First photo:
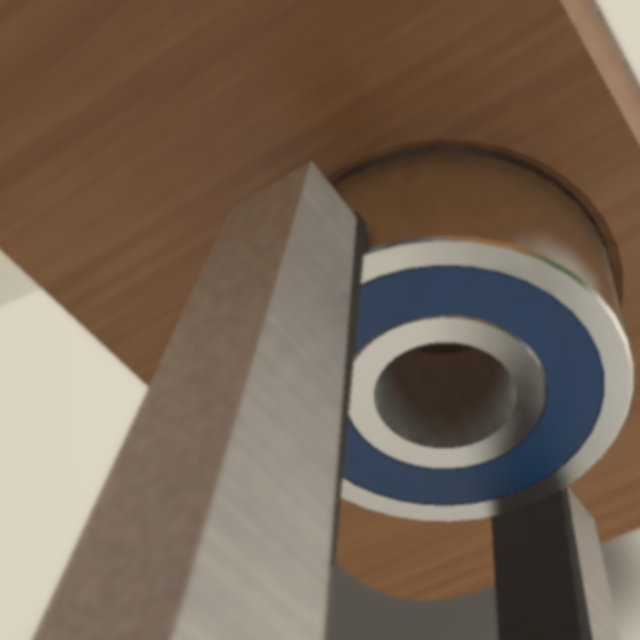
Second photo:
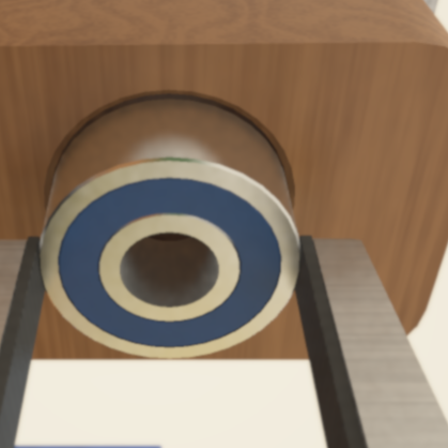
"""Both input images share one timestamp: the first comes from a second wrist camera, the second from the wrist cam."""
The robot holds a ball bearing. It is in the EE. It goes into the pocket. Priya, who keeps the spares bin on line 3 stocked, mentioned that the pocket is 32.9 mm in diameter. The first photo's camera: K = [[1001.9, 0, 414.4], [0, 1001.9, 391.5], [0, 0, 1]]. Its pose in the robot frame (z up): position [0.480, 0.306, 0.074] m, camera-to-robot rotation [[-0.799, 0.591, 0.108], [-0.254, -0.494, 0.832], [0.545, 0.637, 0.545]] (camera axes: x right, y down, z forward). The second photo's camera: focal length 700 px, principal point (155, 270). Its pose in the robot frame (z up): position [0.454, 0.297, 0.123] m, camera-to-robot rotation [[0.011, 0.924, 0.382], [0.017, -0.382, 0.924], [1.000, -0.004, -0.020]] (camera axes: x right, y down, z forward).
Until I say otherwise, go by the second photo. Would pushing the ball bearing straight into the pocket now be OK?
Yes. It's lined up and straight, so push it straight in.
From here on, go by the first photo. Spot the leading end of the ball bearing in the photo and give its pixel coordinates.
(443, 304)
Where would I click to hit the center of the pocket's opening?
(443, 303)
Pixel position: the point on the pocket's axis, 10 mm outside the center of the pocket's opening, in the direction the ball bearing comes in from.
(444, 368)
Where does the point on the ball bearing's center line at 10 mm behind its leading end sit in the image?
(444, 370)
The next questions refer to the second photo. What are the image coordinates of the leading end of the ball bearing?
(169, 206)
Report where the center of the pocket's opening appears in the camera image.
(169, 205)
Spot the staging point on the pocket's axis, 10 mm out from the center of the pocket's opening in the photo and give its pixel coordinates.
(169, 251)
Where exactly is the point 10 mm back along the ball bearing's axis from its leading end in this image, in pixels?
(169, 252)
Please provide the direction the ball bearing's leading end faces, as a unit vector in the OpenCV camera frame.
[0.01, -0.66, 0.76]
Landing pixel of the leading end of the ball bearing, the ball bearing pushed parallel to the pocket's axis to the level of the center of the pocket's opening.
(169, 205)
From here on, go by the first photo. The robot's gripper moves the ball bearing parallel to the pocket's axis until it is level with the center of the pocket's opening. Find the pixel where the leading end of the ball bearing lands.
(443, 303)
